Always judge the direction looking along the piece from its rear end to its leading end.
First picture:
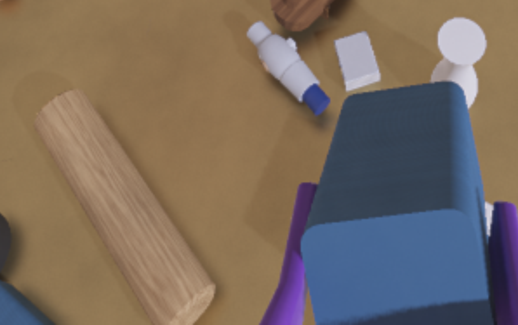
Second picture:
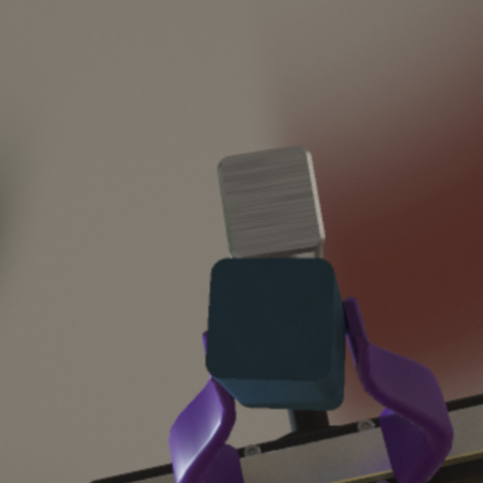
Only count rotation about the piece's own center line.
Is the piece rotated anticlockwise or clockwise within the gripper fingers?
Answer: anticlockwise

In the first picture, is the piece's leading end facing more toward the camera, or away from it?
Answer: away
